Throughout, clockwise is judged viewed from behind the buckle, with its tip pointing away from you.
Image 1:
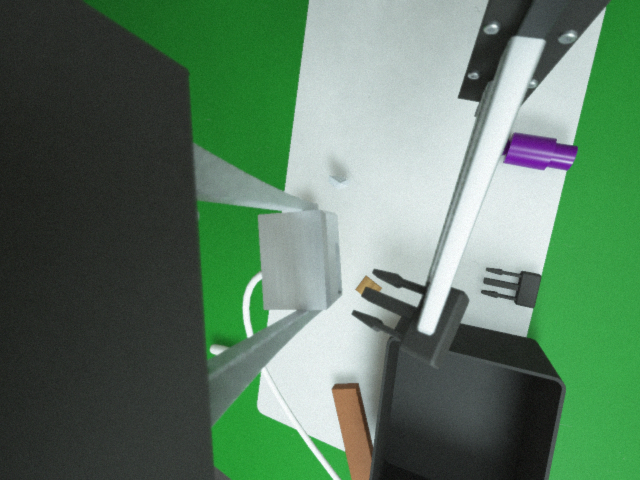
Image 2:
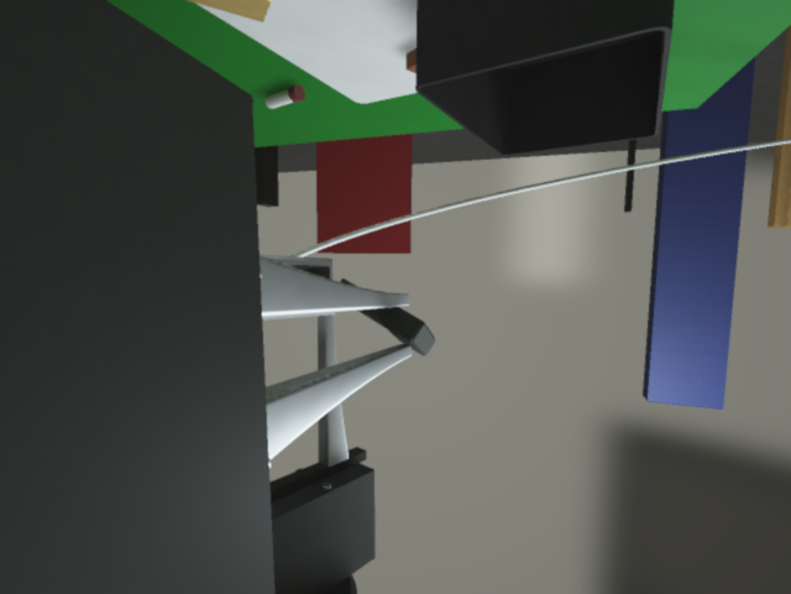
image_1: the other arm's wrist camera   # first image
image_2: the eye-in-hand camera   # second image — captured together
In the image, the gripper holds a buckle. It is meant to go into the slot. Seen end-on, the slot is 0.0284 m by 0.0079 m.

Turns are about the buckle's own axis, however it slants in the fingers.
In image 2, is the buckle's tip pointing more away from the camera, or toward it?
Away
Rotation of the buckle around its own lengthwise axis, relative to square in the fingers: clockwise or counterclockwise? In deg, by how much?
Clockwise, 22.3°
